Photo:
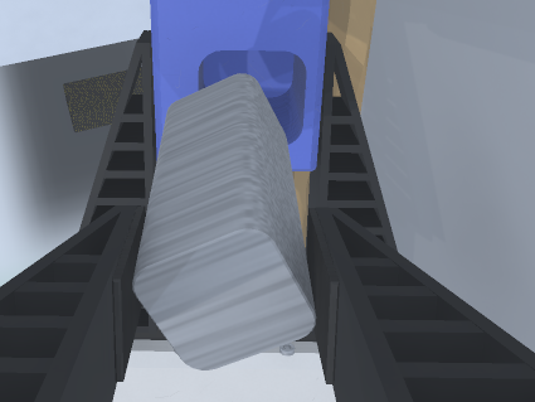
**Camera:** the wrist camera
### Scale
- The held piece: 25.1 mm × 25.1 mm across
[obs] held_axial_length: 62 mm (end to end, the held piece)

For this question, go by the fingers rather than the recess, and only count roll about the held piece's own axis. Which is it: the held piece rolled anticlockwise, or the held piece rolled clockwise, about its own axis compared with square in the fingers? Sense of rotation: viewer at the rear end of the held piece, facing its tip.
anticlockwise

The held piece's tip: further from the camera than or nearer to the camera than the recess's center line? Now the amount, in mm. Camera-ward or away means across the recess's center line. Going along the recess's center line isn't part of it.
nearer, 0.4 mm

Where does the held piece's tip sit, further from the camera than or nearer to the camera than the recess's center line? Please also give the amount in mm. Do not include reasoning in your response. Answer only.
nearer, 0.4 mm

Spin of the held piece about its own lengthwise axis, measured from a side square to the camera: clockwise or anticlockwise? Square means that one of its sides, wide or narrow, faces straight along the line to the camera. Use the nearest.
anticlockwise

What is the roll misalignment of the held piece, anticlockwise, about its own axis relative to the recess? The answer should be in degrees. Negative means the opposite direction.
27

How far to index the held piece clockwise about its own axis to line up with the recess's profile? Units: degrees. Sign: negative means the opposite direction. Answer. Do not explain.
27

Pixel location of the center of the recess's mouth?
(251, 100)

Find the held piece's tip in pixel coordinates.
(227, 127)

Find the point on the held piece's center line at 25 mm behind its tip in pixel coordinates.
(226, 182)

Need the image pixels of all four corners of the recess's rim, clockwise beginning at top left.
(197, 50), (308, 51), (301, 147), (199, 146)

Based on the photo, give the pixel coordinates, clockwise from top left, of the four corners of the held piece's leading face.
(160, 107), (250, 66), (292, 147), (205, 183)

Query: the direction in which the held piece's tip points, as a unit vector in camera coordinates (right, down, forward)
[0.01, -0.41, 0.91]

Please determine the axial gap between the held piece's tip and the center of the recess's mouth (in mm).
16.4 mm

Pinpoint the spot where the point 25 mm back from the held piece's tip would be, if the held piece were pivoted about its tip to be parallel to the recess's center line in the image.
(226, 182)

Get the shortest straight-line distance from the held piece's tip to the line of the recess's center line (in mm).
6.7 mm
